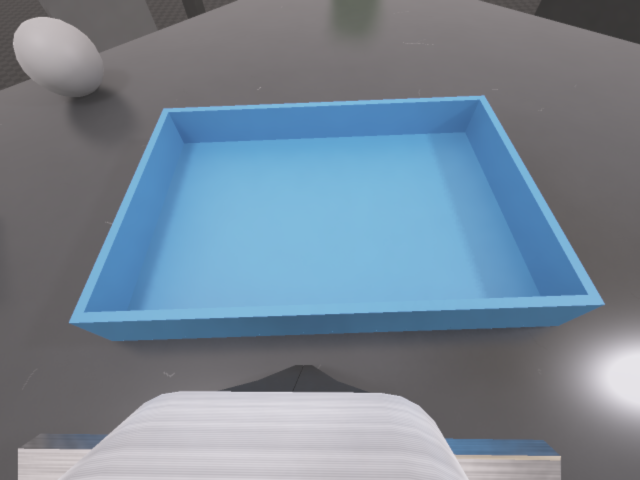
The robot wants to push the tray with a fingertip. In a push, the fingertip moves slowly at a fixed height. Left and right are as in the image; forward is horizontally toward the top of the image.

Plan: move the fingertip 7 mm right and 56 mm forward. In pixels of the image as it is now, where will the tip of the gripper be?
(321, 253)

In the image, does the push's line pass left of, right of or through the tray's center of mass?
Through it

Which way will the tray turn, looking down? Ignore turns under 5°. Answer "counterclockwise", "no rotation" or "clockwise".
no rotation

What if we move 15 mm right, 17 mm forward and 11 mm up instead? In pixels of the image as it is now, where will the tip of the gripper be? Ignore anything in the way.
(339, 324)
